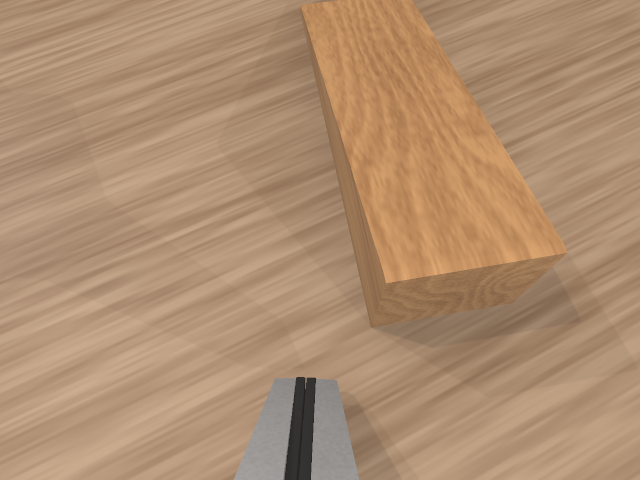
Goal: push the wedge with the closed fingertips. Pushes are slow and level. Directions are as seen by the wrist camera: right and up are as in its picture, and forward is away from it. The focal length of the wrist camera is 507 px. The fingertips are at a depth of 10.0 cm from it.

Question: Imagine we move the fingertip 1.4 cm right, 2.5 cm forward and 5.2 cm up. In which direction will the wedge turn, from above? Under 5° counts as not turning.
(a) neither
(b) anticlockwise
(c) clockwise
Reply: a
